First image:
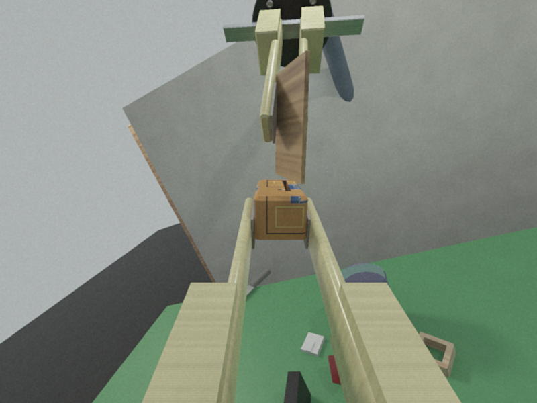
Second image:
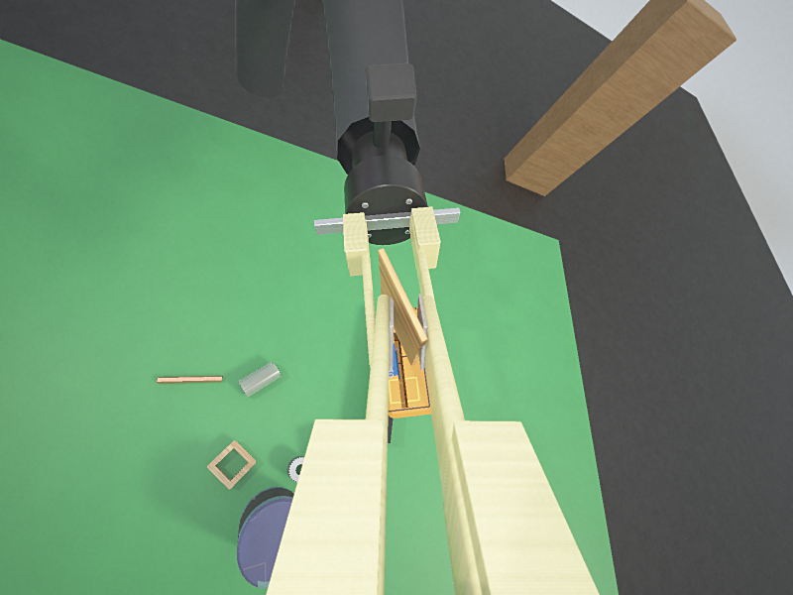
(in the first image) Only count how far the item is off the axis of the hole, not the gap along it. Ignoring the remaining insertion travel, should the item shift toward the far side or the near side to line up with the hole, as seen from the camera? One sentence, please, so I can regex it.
It should shift toward the far side.
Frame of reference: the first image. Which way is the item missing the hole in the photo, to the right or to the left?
It's missing it to the right.
